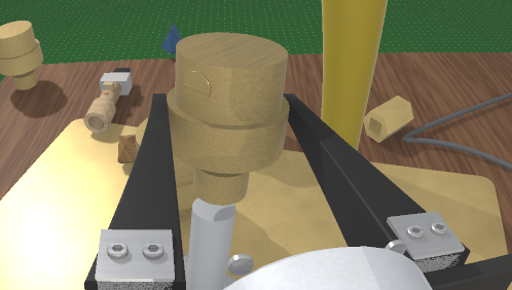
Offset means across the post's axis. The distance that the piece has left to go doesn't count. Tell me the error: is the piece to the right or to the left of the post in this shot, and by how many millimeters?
To the right, 1.8 millimeters

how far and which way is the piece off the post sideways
1.8 mm right
